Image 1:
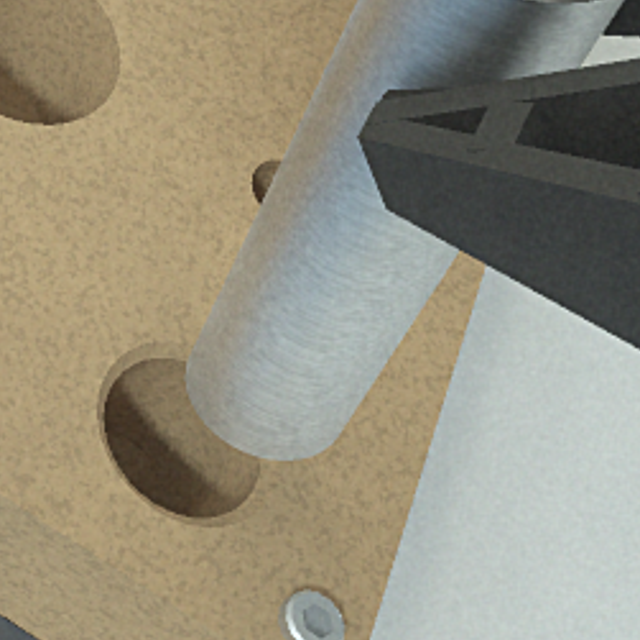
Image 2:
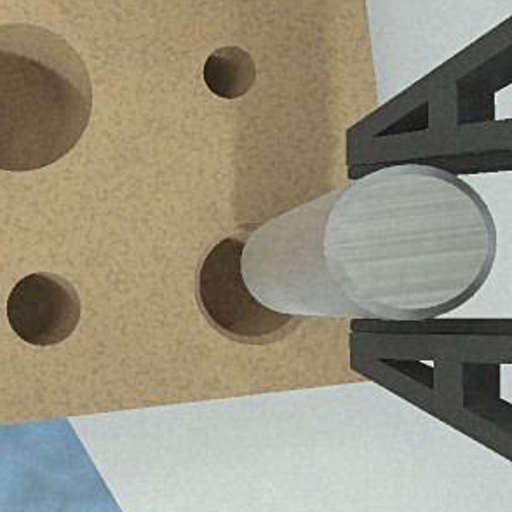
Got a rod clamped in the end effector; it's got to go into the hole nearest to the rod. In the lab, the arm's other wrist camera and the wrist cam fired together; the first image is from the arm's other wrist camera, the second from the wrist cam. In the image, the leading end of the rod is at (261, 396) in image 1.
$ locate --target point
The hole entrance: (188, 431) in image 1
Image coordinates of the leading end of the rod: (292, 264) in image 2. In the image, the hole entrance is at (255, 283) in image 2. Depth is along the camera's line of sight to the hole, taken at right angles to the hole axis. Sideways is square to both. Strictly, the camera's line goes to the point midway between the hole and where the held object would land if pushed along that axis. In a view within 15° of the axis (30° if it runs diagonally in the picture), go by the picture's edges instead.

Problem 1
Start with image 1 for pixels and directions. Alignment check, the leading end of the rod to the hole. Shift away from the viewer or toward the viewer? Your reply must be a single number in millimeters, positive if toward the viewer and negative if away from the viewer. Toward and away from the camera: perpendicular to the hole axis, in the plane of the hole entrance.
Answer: +3

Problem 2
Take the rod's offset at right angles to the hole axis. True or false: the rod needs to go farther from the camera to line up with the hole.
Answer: False

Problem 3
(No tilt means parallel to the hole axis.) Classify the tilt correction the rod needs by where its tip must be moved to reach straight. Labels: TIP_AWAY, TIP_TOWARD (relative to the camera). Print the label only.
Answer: TIP_TOWARD

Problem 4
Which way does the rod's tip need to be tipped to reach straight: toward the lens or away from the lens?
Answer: Toward the lens, by 4.5°.

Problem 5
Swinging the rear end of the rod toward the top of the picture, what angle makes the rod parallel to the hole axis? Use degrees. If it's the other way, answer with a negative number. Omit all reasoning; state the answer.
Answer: -14.1

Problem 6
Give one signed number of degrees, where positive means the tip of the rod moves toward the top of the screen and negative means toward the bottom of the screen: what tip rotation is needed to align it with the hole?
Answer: 14.1
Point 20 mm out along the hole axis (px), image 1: (304, 349)
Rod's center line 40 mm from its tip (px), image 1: (423, 106)
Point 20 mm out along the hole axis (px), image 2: (319, 282)
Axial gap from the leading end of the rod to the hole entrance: 8 mm
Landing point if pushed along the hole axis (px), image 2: (269, 266)
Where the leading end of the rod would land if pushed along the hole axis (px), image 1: (219, 425)
